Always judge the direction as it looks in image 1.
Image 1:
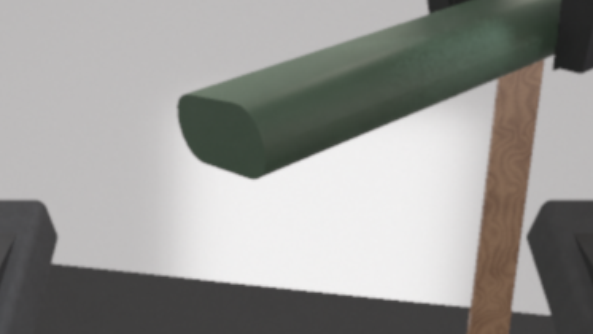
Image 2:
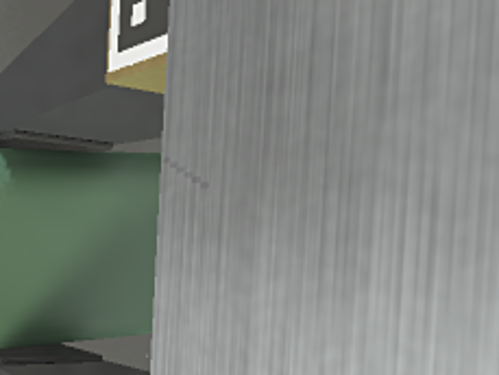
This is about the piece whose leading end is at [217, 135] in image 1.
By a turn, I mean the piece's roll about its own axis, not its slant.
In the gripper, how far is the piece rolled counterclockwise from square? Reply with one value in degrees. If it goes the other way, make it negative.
8.1

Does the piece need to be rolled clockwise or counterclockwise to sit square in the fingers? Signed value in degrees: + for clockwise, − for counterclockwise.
8.1

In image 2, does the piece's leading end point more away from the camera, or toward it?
Away
